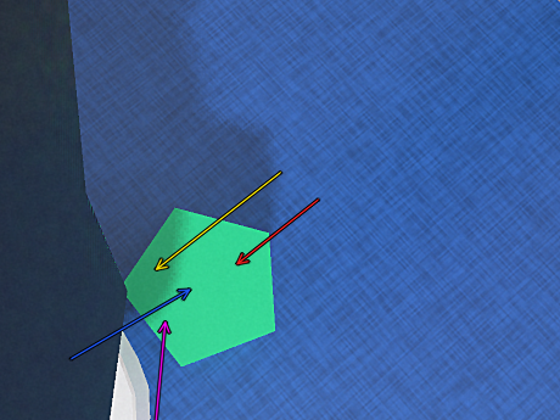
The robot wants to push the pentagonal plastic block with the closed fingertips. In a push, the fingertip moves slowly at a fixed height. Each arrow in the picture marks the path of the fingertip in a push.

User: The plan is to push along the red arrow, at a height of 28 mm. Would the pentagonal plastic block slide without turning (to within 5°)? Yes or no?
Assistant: Yes
